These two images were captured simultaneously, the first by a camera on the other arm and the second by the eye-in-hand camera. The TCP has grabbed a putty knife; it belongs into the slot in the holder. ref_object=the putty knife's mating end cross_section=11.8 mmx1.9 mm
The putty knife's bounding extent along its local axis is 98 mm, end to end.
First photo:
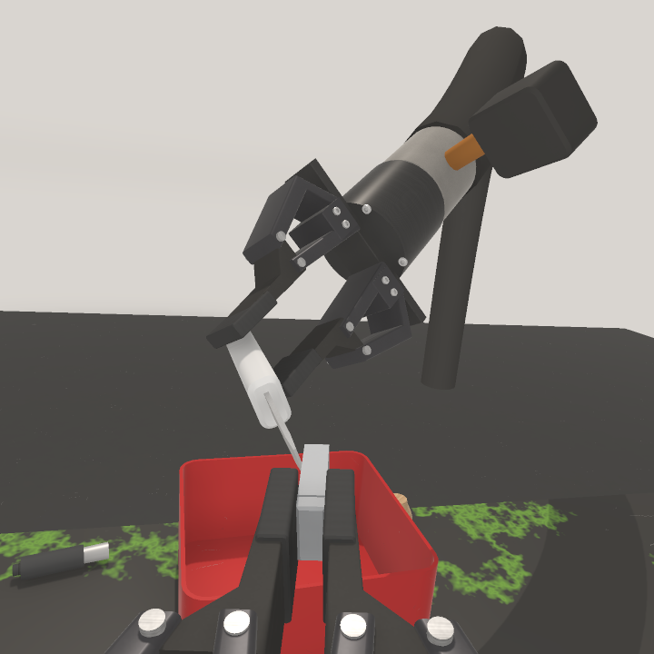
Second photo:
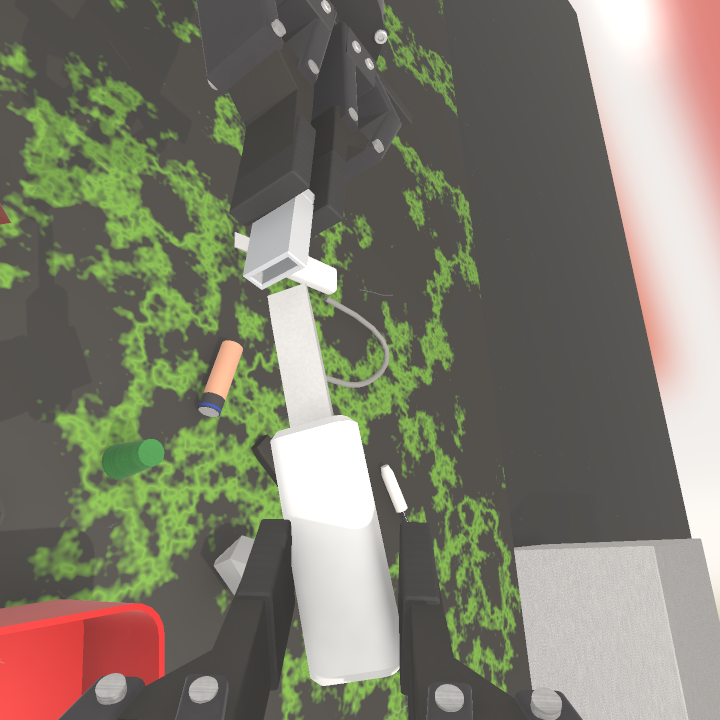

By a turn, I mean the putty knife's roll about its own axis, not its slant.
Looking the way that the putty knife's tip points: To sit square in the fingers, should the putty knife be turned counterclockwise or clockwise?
Clockwise
